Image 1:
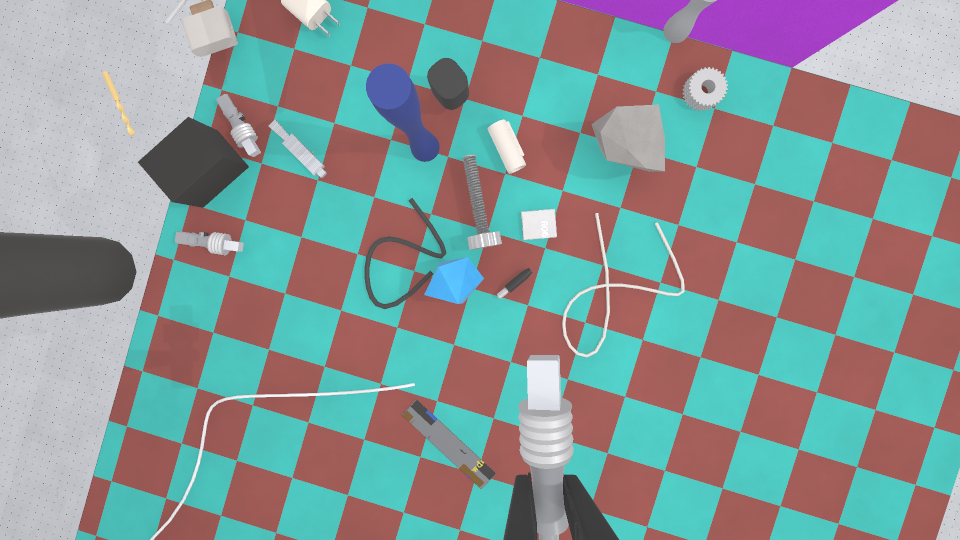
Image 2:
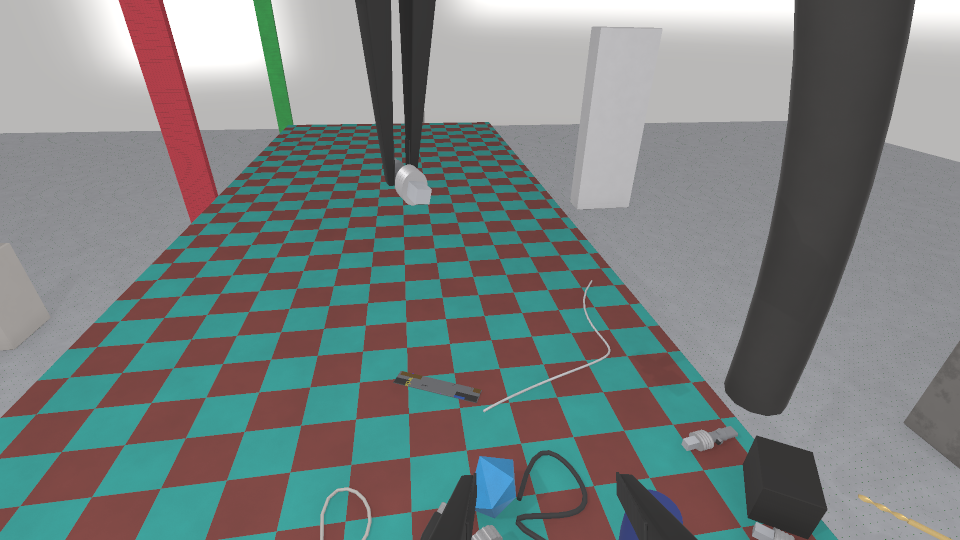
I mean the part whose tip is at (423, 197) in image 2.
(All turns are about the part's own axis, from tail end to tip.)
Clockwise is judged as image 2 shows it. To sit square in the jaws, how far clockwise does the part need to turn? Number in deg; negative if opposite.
-9
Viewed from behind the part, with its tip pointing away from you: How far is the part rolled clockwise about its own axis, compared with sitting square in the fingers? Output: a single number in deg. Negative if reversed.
-9
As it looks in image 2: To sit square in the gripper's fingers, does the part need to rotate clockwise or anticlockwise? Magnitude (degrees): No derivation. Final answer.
anticlockwise, 9 degrees
